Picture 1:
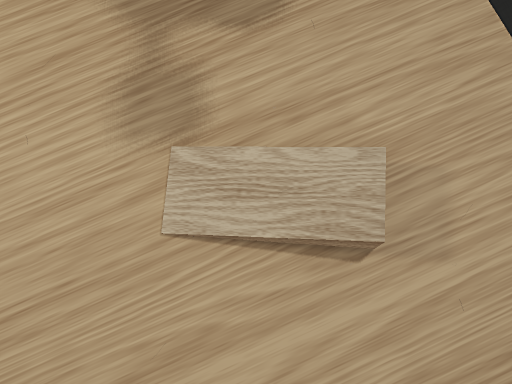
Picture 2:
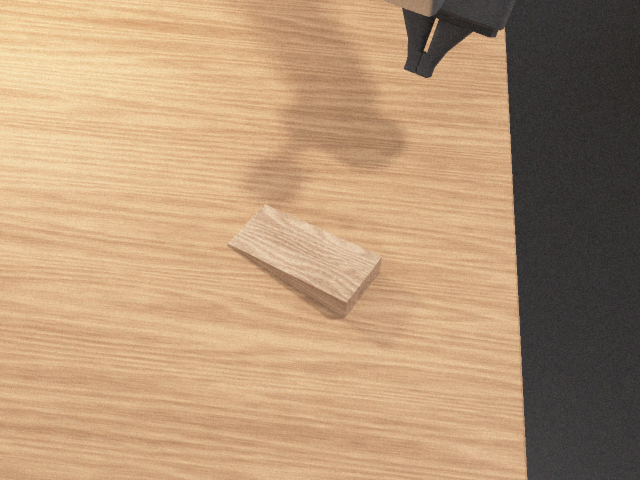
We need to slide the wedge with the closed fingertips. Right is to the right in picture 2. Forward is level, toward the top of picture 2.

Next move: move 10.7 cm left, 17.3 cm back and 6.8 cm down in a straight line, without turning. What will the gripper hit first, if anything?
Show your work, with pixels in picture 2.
Path of the gripper's tip: (417, 73) to (277, 307)
Height above the table: 11.1 cm to 4.2 cm
Nothing is in the way.
Answer: Nothing
